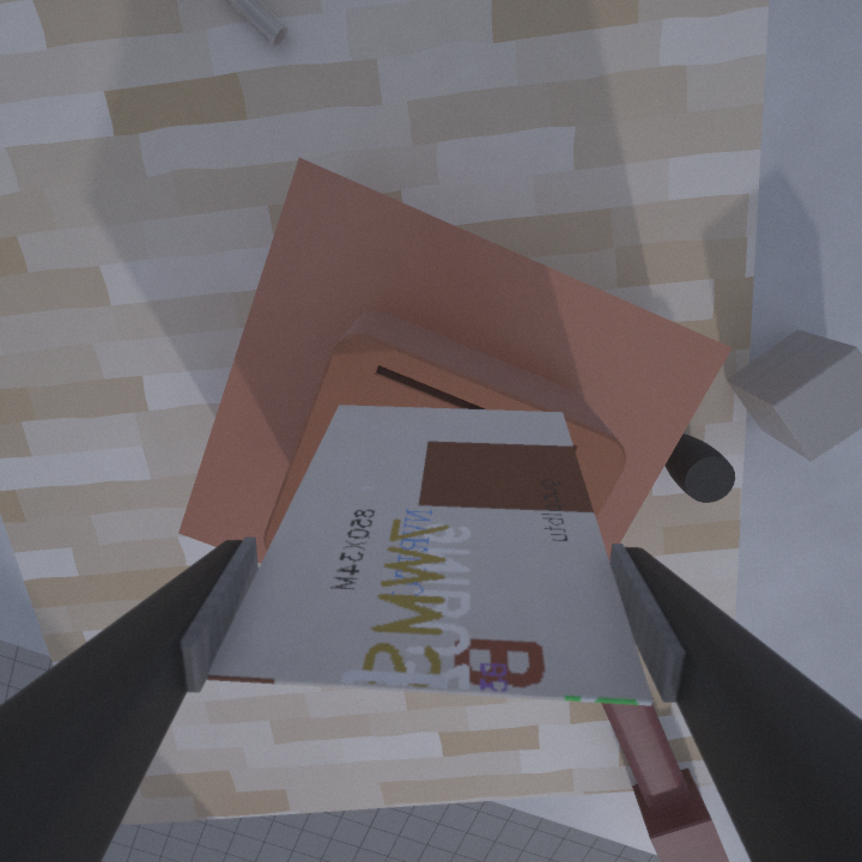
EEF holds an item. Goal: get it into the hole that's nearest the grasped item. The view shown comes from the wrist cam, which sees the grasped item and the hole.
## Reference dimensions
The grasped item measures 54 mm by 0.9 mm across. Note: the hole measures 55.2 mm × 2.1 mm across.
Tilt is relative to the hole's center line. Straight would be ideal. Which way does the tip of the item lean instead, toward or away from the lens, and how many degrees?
Toward the lens, 7°
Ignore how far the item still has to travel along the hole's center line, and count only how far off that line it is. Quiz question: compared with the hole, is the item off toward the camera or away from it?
Toward it
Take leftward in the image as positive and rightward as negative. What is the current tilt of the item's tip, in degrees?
-4°
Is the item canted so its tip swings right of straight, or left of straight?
Right
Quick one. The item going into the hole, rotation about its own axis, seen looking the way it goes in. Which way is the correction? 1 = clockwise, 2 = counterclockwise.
1
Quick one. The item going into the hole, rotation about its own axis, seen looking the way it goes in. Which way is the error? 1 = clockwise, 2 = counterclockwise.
2
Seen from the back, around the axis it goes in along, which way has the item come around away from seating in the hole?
Counterclockwise
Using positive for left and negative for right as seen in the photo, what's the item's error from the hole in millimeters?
+7 mm
